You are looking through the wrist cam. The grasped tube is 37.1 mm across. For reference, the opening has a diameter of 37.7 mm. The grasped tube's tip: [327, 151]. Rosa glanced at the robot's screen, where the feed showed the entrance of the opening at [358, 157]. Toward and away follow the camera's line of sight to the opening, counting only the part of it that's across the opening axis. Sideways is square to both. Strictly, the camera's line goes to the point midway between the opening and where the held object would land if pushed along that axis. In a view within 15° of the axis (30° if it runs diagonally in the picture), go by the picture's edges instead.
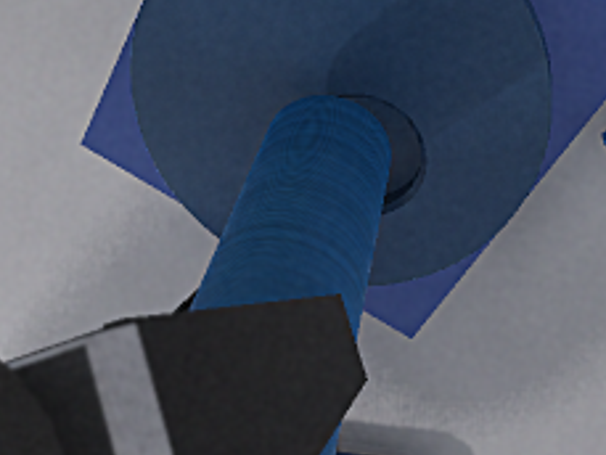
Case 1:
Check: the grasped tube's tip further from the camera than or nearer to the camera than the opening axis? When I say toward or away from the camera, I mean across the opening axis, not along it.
nearer

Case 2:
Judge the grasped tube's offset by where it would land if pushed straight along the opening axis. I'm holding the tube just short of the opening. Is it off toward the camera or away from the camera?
It's off toward the camera.

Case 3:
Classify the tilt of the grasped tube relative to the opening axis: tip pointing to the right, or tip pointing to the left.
left

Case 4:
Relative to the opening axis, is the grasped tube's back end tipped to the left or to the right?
right

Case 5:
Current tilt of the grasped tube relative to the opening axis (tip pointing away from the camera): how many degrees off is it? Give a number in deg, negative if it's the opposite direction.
-4

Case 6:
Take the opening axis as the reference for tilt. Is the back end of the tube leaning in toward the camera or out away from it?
away

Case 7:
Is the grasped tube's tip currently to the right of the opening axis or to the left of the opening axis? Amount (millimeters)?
9.1 mm left

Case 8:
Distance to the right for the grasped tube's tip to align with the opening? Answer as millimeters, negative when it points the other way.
9.1

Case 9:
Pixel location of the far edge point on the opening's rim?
[336, 204]

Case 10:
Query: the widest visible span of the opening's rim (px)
124

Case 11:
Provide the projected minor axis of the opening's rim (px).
108

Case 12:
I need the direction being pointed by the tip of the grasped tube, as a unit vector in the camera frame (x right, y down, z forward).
[0.15, -0.54, 0.83]

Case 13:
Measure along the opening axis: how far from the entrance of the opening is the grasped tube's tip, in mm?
11.2 mm

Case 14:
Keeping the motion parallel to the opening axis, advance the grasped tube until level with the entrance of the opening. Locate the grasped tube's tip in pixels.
[335, 135]
